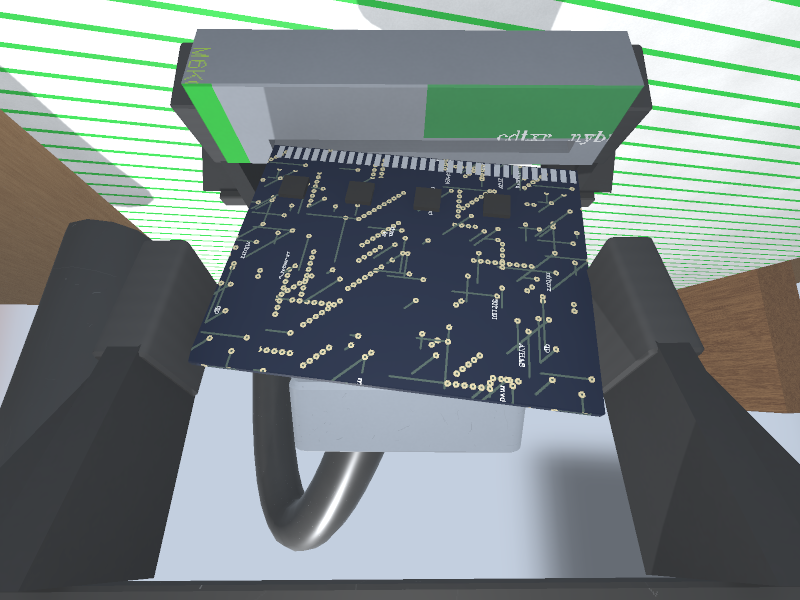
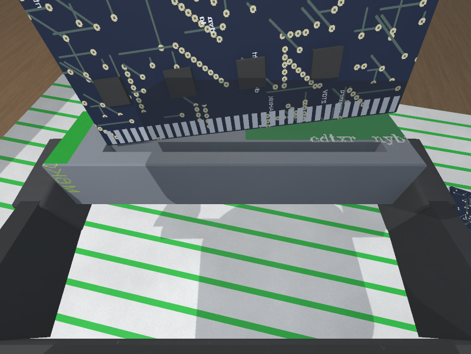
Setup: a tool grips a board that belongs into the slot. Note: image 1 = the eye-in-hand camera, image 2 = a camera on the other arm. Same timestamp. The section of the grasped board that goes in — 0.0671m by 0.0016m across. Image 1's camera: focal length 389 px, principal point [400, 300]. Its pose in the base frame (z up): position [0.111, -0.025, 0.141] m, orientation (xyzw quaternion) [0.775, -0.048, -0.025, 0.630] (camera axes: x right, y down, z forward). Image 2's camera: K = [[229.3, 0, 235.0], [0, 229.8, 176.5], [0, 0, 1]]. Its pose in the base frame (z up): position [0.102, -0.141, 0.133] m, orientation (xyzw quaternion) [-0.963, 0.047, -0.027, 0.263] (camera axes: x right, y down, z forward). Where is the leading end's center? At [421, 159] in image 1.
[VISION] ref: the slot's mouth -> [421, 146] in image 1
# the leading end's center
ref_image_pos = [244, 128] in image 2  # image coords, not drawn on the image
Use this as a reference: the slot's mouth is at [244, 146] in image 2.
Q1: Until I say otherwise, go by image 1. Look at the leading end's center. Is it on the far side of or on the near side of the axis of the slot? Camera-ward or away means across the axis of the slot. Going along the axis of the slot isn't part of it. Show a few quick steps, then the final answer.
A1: Image 1: leading end at [421, 159], slot at [421, 146]
Image 2: leading end at [244, 128], slot at [244, 146]
Let g be the gap along the axis, d the offset away from image 1's camera, and s the offset to the right in image 1
s ≈ 0.0 mm
In image 1 it looks 2.7 mm out along the axis: 0.73 g + 0.69 d = 2.7
In image 2 it looks 4.2 mm out along the axis: 0.75 g - 0.66 d + 0.08 s = 4.2
Solving: g = 4.7 mm, d = -1.0 mm
=> near side
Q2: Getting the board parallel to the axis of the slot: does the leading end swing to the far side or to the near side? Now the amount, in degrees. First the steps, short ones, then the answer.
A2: If it were straight, the board would be seen about 48° from end-on
It's seen about 42° from end-on
Its rear end leans 48 - 42 = 6° to the near side, so its leading end points to the far side
=> near side, 6°
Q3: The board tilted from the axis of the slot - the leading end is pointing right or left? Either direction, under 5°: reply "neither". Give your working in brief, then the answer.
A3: Leading end at [421, 159]
50 mm back along its center line: [389, 376]
If it were straight, that would be at [426, 386]
The difference has a component of 34.8 px left
At about 5.92 px/mm, that's 34.8 / 5.92 = 5.9 mm
Its rear end leans asin(5.9 / 50) = 7° that way, so its leading end points right
=> right
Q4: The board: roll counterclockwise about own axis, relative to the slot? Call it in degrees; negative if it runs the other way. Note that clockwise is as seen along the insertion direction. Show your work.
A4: Across its leading end, its midline runs from [281, 147] to [569, 172]
Matched to the slot, that would run from [280, 145] to [568, 174]
So it's rolled about 1° counterclockwise
=> 1
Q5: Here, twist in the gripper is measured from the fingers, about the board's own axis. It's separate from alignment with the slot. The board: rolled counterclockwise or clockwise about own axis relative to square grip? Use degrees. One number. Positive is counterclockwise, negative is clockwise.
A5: 0
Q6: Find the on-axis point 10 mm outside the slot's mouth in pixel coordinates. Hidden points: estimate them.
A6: [422, 181]
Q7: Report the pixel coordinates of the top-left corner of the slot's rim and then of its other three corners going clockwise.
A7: [268, 139], [575, 140], [568, 152], [273, 151]
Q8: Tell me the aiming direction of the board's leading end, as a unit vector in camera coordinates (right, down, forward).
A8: [0.13, -0.87, 0.47]
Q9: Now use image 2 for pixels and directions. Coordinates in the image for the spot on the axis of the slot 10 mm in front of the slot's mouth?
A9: [246, 111]
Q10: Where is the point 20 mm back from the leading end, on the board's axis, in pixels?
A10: [233, 29]
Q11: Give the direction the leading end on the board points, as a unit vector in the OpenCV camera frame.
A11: [0.13, 0.73, 0.68]
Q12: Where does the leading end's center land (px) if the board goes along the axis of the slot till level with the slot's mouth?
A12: [244, 144]
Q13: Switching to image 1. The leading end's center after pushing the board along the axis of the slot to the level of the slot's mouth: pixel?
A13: [421, 143]
